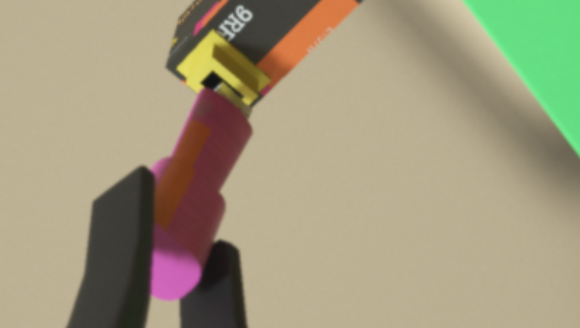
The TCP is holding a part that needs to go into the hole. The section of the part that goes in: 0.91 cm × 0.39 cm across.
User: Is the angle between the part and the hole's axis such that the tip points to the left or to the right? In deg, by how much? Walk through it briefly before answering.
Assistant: Tip at [231, 101]
50 mm back along its center line: [182, 198]
If it were straight, that would be at [218, 228]
The difference has a component of 39.3 px to the left
At about 5.92 px/mm, that's 39.3 / 5.92 = 6.6 mm
Its tail end leans asin(6.6 / 50) = 8° that way, so its tip points to the right
Final answer: 8 degrees right
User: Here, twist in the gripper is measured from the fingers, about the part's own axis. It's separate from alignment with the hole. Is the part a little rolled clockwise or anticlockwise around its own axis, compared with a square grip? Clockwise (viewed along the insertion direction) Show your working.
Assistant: Across its tip, its midline runs from [217, 88] to [246, 114]
Square in the fingers, that would run from [219, 86] to [243, 116]
So it's rolled about 10° anticlockwise
Final answer: Anticlockwise
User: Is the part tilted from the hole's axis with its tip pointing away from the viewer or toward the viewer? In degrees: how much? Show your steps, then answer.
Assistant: Tip at [231, 101]
50 mm back along its center line: [182, 198]
If it were straight, that would be at [218, 228]
The difference has a component of 23.0 px toward the viewer
At about 4.96 px/mm, that's 23.0 / 4.96 = 4.6 mm
Its tail end leans asin(4.6 / 50) = 5° that way, so its tip points away from the viewer
Final answer: 5 degrees away
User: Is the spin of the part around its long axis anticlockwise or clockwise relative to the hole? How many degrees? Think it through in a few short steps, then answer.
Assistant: Across its tip, its midline runs from [217, 88] to [246, 114]
Matched to the hole, that would run from [217, 87] to [246, 114]
So it's rolled about 1° anticlockwise
Final answer: 1 degree anticlockwise
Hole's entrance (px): [221, 89]
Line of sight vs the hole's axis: 25 degrees
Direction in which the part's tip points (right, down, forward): [0.23, -0.41, 0.88]
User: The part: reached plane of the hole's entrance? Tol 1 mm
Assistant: No
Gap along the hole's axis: 4.3 mm
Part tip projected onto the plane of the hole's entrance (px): [232, 93]
